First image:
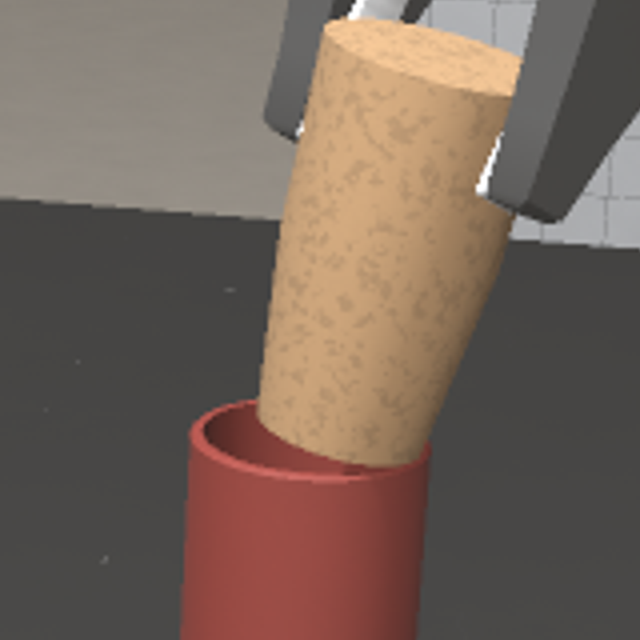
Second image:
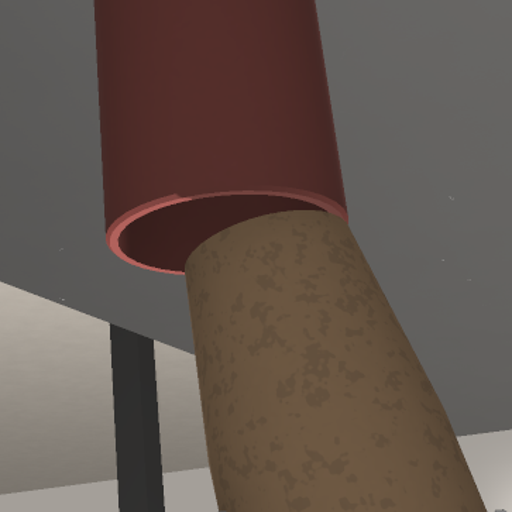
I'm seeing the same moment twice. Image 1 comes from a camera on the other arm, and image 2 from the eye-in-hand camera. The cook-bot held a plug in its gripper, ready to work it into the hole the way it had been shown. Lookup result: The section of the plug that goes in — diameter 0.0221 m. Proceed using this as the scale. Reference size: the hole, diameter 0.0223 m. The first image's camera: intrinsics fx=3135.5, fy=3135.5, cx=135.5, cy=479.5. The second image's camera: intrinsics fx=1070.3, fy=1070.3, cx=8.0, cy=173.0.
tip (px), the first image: (339, 430)
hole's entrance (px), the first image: (310, 435)
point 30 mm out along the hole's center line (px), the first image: (328, 151)
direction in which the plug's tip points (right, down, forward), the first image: [-0.22, 0.91, 0.36]
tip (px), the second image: (266, 253)
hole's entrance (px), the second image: (225, 237)
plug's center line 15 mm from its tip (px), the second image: (309, 389)
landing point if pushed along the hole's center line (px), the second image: (264, 237)
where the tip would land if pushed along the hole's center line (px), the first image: (338, 447)
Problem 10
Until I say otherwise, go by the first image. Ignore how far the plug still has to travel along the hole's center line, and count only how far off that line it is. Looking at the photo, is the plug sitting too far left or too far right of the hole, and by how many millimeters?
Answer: Too far right, 2.9 mm
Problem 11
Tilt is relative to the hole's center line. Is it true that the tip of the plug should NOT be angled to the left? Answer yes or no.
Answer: yes
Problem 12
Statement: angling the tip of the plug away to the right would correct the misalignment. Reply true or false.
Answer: true
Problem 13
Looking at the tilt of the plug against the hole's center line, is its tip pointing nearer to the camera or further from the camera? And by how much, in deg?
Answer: 0°
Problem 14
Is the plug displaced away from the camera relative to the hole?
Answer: No
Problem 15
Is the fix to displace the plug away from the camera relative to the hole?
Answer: Yes
